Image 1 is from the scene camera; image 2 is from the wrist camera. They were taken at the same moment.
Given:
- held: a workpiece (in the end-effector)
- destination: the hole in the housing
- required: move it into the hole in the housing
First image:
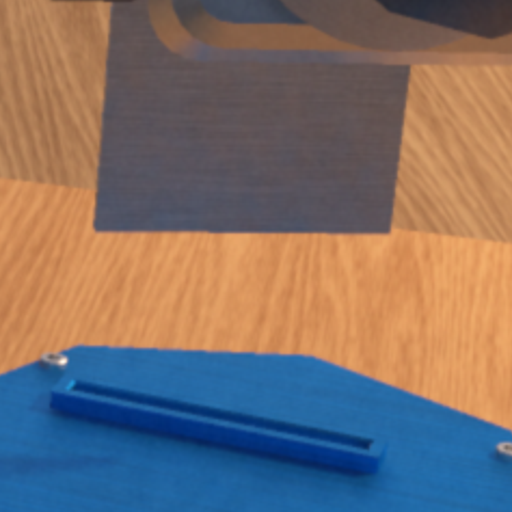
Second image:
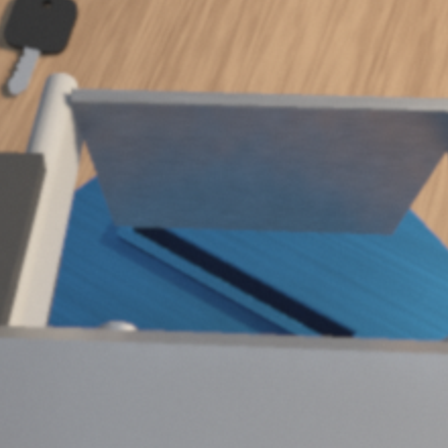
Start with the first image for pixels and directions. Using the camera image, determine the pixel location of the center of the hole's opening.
x=218, y=414
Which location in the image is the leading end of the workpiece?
x=242, y=231
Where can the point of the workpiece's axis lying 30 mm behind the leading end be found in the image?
x=256, y=91
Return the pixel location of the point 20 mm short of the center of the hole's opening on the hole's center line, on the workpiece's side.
x=228, y=325
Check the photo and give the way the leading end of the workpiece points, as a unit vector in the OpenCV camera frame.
[-0.06, 0.92, 0.38]
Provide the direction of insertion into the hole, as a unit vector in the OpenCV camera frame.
[-0.07, 0.92, 0.38]
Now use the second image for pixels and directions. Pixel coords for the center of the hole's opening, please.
x=239, y=279
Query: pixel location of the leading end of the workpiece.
x=252, y=225
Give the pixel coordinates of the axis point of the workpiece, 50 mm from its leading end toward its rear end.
x=264, y=141
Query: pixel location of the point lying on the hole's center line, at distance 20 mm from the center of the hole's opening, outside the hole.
x=242, y=260
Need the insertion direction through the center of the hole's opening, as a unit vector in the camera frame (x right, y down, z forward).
[0.01, 0.45, 0.89]
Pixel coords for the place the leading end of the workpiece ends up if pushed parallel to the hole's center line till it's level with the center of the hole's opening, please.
x=245, y=268
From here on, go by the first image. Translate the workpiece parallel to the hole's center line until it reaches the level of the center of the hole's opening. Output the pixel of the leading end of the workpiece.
x=221, y=408
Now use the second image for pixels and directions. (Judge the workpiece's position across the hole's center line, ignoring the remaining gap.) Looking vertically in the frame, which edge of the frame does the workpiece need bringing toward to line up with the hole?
The bottom edge
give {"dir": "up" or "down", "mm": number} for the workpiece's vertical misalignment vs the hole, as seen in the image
{"dir": "up", "mm": 3}
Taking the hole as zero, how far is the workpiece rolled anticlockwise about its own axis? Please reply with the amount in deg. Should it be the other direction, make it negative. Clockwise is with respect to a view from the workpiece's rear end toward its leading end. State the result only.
+27
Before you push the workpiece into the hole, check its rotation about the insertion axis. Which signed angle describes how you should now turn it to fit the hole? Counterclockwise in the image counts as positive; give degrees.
-27°
